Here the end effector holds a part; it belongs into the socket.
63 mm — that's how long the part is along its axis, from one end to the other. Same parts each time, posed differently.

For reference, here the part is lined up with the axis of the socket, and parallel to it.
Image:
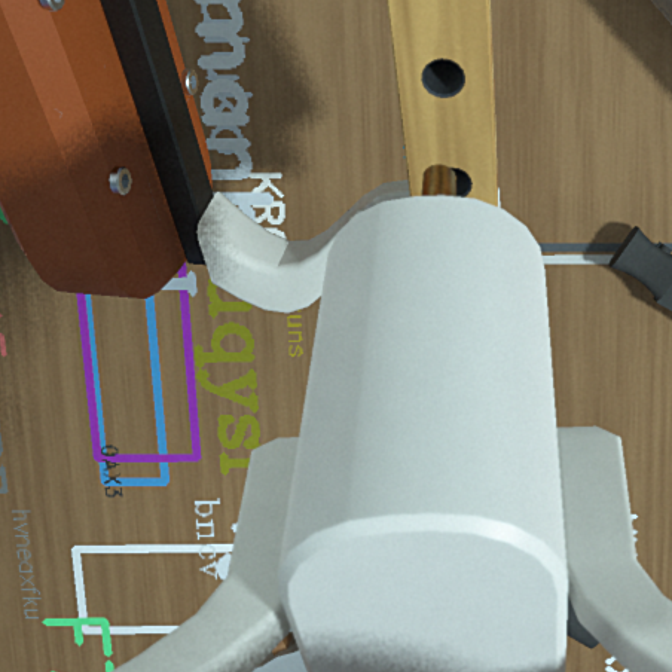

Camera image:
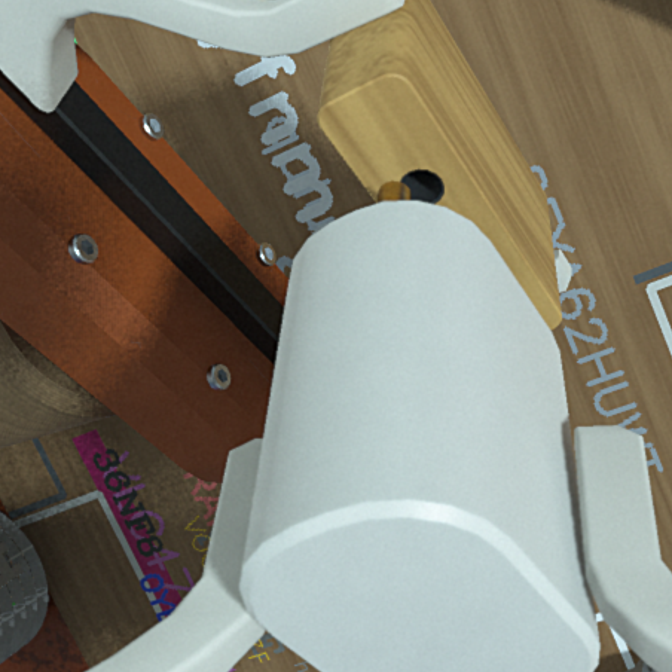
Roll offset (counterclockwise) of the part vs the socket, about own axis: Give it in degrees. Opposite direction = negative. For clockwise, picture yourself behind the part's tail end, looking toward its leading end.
+0.3

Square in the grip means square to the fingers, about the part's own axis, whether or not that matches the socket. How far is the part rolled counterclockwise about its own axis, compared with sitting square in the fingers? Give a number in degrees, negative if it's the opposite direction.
+26.0

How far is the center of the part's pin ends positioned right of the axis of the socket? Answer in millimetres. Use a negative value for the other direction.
-3.4

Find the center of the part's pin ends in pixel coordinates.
(431, 242)

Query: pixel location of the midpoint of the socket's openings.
(454, 235)

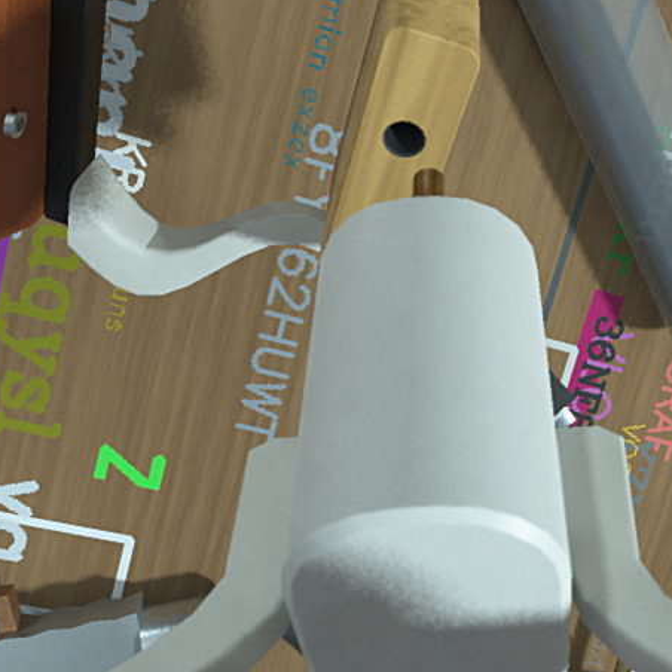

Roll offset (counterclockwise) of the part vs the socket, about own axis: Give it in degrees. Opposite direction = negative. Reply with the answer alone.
+20.9

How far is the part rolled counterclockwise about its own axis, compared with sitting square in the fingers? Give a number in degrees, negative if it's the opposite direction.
0.0

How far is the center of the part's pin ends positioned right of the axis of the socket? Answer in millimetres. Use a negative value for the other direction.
+7.3

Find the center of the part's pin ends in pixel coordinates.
(434, 237)

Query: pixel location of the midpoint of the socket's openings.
(388, 188)
